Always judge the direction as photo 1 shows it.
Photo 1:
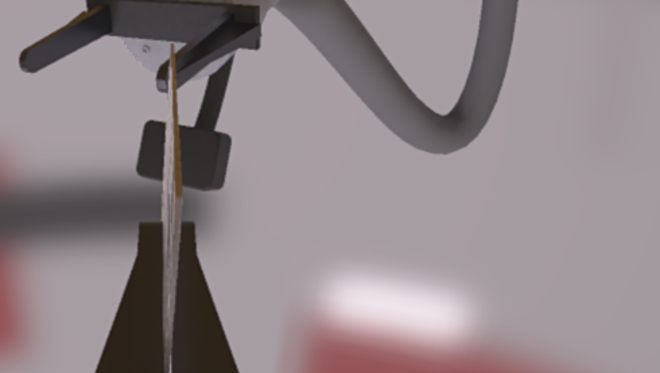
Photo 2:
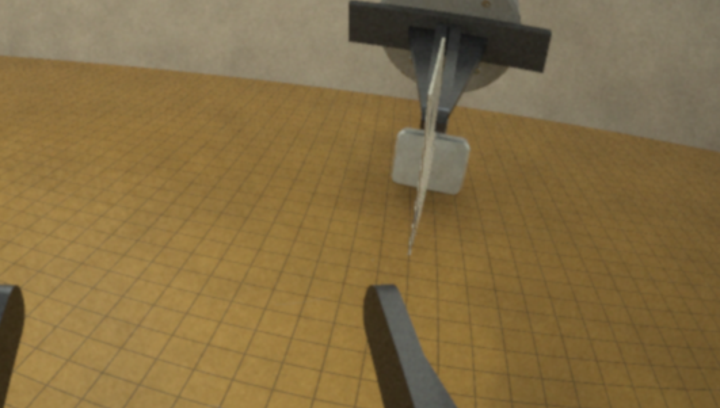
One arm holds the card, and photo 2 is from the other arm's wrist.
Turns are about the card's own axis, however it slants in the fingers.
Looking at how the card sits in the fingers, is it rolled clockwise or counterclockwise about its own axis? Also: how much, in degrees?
Clockwise, 3°
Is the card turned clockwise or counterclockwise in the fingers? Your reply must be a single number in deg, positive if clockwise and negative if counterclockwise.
+3
